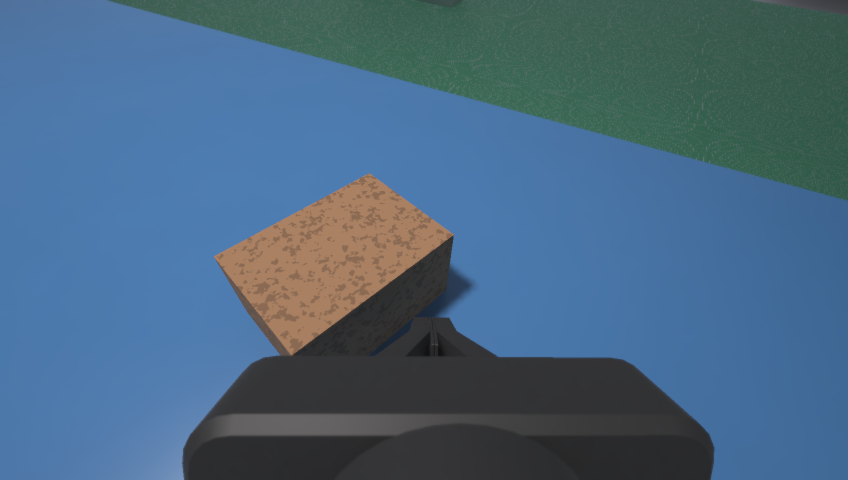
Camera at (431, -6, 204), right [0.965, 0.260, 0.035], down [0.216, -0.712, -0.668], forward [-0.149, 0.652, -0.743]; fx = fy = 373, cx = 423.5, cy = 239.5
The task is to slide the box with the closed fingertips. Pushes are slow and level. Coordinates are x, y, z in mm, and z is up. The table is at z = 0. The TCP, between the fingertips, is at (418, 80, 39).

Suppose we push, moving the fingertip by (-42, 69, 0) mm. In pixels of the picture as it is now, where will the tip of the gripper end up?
(393, 221)

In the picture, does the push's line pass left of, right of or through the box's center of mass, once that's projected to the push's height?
Right of it

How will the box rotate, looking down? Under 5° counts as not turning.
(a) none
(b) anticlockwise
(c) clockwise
b
